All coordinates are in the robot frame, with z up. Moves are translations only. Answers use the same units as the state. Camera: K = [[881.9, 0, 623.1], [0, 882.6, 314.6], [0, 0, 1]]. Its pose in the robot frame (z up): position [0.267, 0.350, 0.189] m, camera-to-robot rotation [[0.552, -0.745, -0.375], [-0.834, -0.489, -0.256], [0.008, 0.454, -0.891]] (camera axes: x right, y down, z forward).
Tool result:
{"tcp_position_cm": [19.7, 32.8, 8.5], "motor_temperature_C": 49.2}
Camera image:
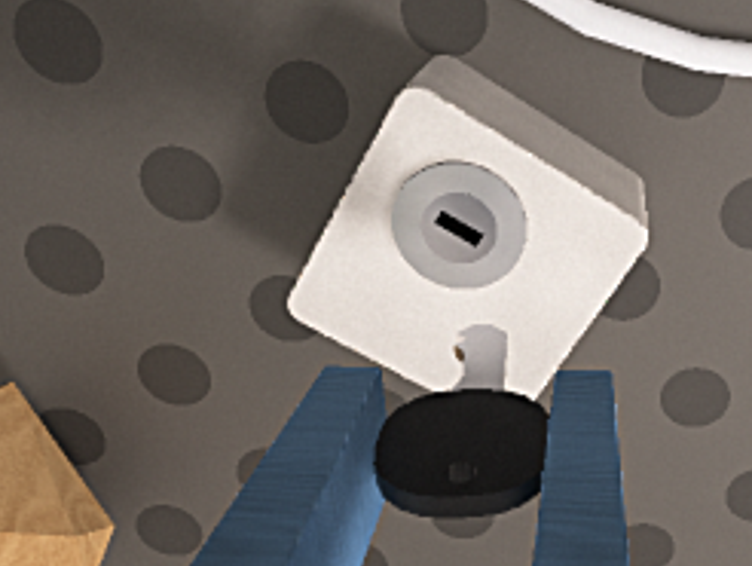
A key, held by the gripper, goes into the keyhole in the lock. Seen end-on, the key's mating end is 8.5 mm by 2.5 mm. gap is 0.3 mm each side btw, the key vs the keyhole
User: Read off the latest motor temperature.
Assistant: 49.2 C
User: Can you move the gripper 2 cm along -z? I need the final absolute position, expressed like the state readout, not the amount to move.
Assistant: [19.7, 32.8, 6.5]
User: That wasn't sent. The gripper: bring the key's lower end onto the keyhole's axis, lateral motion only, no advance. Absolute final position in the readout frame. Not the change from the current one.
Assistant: [19.9, 33.9, 8.5]
